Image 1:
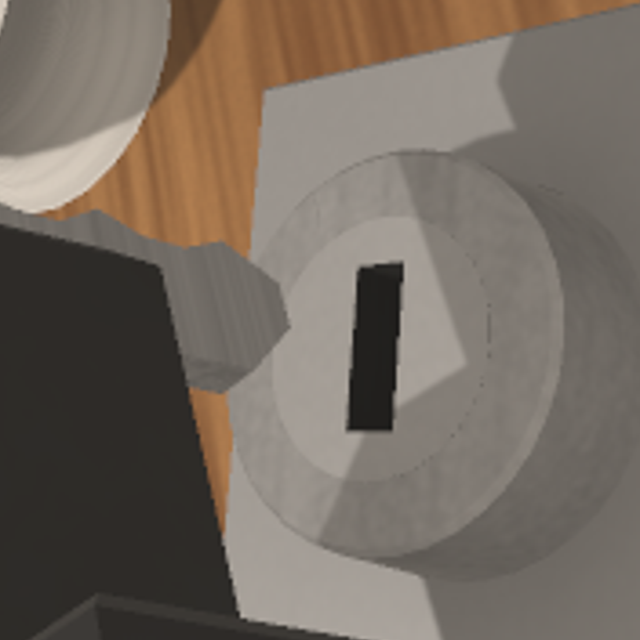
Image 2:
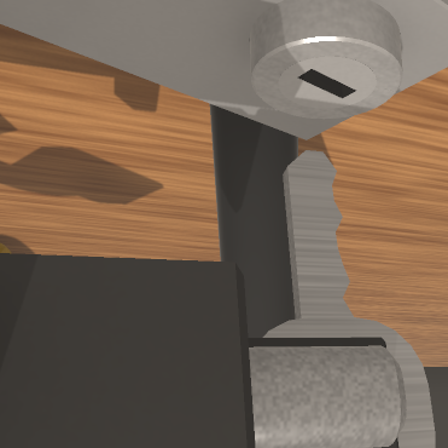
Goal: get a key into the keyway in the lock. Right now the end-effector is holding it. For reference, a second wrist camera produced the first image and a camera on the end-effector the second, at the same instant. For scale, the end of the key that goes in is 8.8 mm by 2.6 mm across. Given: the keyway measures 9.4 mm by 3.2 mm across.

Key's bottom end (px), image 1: (268, 317)
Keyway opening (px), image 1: (375, 347)
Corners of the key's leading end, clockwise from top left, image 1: (247, 308), (278, 283), (290, 327), (258, 352)
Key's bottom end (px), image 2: (311, 155)
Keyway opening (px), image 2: (327, 84)
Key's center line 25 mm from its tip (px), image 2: (328, 315)
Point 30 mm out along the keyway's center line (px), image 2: (338, 278)
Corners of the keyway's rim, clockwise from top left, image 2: (296, 77), (311, 68), (357, 90), (342, 98)
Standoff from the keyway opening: 10.7 mm
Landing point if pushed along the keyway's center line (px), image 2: (308, 89)
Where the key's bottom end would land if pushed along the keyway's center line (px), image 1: (418, 365)

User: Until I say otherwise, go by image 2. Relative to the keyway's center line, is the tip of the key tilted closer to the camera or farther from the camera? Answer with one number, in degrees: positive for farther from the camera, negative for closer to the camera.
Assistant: +6.0

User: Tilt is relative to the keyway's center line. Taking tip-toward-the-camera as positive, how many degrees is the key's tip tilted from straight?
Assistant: -6.0 degrees

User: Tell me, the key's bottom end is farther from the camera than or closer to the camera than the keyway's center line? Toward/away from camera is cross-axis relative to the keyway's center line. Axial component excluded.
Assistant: Farther

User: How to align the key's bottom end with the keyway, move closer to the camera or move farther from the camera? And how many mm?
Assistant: Closer, 1.3 mm

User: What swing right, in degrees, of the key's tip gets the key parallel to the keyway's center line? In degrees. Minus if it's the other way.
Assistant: +2.8

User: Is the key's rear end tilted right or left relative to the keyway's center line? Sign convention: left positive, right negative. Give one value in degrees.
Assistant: -2.8

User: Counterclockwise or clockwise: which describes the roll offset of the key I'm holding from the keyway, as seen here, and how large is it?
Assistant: Counterclockwise, 24.2°.

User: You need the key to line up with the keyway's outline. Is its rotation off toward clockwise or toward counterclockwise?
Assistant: It's off toward counterclockwise.
